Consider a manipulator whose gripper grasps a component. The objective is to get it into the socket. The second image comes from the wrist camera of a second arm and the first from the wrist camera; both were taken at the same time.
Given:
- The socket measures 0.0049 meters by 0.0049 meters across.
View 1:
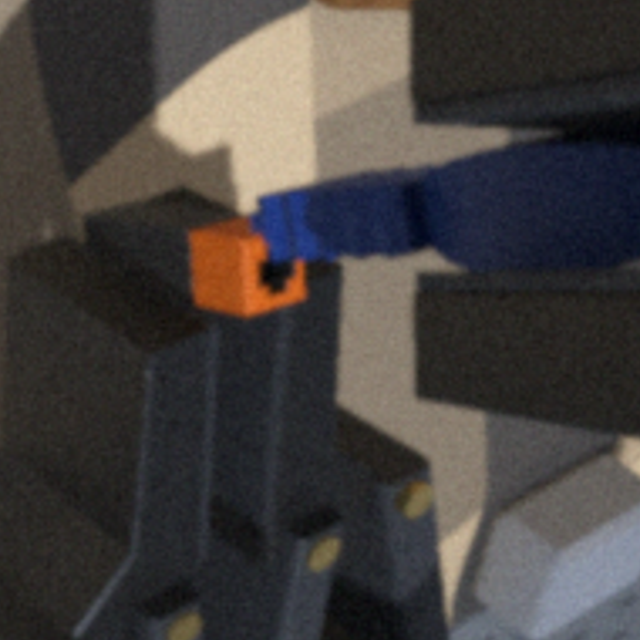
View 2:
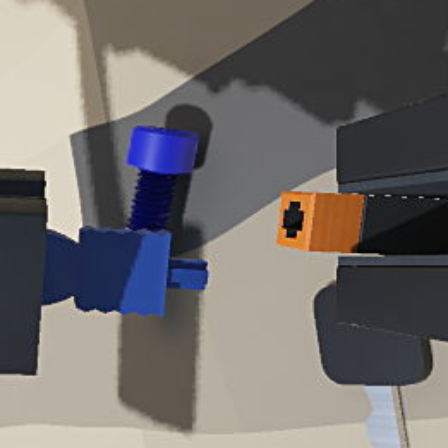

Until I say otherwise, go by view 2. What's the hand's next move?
Swing the component's tail end 9.2° towards the camera, pivoting on its tip. Shift the component 8.4 mm up in the image and 8.7 mm towards the camera. Then slide it straight in.
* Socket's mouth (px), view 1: [276, 269]
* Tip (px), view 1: [267, 218]
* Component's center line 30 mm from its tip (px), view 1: [616, 195]
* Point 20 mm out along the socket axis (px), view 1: [468, 303]
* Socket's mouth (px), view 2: [292, 219]
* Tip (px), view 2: [204, 274]
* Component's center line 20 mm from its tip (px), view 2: [69, 267]
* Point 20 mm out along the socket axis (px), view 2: [149, 212]
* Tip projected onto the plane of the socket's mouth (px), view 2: [256, 277]
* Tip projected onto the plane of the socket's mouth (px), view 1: [199, 209]
